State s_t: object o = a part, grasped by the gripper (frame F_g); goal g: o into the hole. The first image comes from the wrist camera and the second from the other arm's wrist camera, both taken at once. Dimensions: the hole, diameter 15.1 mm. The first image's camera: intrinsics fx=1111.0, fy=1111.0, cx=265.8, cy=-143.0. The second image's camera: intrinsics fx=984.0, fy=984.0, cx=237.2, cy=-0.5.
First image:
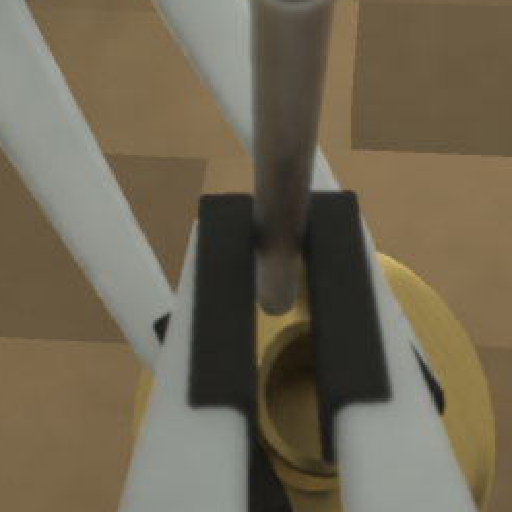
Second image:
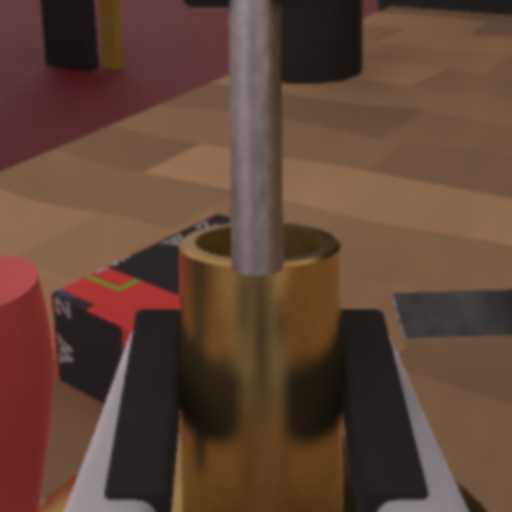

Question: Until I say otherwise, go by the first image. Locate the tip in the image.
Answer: (276, 294)
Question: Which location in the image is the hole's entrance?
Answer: (324, 393)
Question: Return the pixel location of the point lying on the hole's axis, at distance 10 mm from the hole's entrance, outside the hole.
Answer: (328, 382)
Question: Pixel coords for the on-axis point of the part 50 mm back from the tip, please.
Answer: (282, 185)
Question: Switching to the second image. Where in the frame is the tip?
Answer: (257, 267)
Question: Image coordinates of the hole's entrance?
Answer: (259, 240)
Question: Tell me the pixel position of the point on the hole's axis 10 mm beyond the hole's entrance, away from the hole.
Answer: (259, 154)
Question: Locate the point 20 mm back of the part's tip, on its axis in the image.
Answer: (255, 72)
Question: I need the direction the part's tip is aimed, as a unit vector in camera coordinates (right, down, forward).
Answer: [0.01, 1.00, 0.02]
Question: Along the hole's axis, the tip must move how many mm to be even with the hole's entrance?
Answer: 0.8 mm
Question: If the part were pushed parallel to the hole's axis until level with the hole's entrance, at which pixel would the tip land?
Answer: (257, 275)
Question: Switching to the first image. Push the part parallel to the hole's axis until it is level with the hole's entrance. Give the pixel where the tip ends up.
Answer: (276, 296)
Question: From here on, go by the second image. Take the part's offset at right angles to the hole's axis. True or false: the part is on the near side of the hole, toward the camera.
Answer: True
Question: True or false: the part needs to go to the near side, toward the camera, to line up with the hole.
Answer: False
